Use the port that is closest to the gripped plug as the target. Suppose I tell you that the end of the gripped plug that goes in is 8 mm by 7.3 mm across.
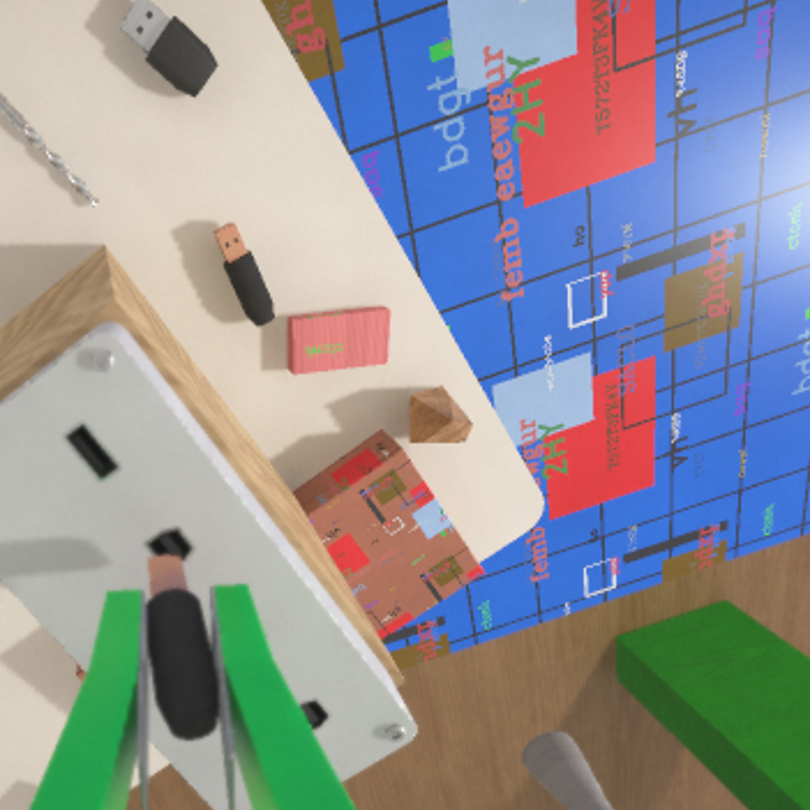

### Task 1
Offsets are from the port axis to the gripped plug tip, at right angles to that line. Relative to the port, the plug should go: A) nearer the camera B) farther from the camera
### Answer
A

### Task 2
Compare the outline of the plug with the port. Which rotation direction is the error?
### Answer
Clockwise

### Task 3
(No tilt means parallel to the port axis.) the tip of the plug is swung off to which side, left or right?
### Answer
left

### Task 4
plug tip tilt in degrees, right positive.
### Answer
-7

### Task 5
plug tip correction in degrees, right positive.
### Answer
7

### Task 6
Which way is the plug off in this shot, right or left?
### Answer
It's off to the left.

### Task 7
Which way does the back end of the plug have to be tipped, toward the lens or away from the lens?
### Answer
Toward the lens
